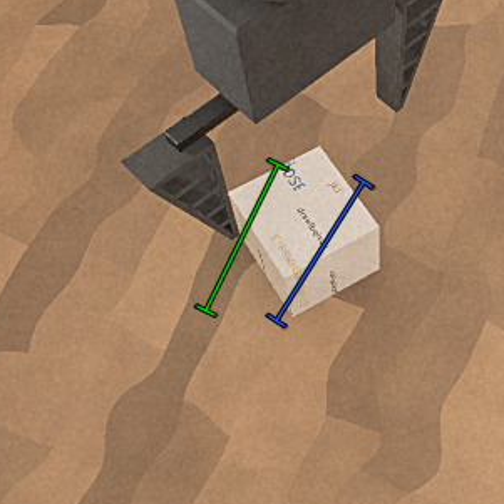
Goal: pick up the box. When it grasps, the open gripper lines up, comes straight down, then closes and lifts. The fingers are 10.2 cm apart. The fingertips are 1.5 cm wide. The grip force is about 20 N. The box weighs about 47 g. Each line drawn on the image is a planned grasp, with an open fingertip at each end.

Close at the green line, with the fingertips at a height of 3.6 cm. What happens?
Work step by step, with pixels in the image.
Open fingertips: (205, 310) and (277, 164)
Way in: clear.
The fingers overlap it by 1.3 cm from their tips.
They meet a corner or a slope.
That's too steep for friction to hold.
Answer: It slips out as the fingers close.
